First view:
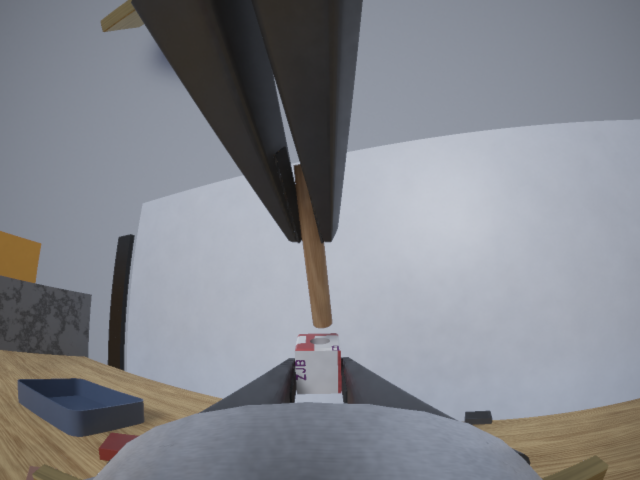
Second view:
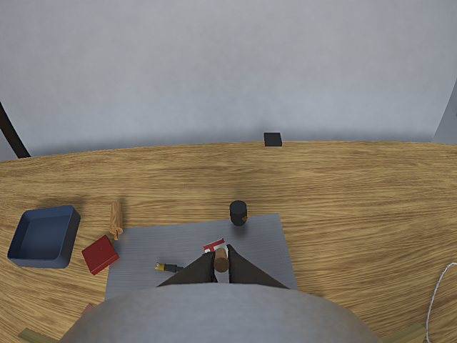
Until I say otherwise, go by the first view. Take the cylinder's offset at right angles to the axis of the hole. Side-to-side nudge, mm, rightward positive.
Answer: -1.4 mm

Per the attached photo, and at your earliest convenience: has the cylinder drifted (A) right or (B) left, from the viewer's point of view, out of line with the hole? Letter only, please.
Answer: A

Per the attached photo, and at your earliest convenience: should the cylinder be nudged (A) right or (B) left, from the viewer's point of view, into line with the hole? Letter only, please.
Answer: B

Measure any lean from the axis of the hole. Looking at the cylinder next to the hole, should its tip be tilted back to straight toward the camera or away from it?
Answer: Its tip should be tilted back toward the camera.

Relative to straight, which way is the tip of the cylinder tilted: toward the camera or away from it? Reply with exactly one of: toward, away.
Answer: away

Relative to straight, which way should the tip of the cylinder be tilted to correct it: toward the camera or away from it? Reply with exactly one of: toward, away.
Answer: toward

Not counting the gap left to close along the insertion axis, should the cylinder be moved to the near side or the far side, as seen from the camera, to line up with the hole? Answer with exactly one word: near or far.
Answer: far

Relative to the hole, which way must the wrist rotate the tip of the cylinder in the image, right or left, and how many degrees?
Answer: Left, 5 degrees

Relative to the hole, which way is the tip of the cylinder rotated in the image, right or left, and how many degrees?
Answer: Right, 5 degrees
